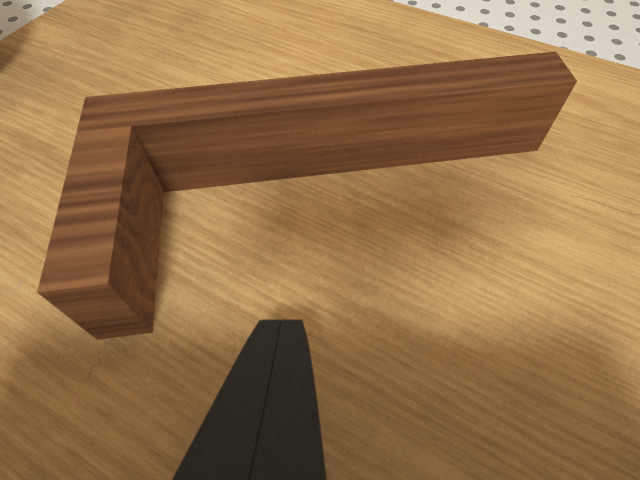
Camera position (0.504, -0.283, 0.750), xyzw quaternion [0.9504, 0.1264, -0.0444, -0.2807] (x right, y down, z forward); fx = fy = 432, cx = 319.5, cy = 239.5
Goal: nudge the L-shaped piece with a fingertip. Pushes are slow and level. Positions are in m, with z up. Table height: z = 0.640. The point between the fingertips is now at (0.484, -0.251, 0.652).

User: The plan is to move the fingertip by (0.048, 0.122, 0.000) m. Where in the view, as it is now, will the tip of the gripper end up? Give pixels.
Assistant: (511, 60)

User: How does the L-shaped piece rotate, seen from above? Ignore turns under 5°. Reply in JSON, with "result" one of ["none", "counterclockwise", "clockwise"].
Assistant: {"result": "counterclockwise"}

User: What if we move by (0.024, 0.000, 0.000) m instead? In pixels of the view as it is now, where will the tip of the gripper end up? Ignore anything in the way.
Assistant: (382, 362)
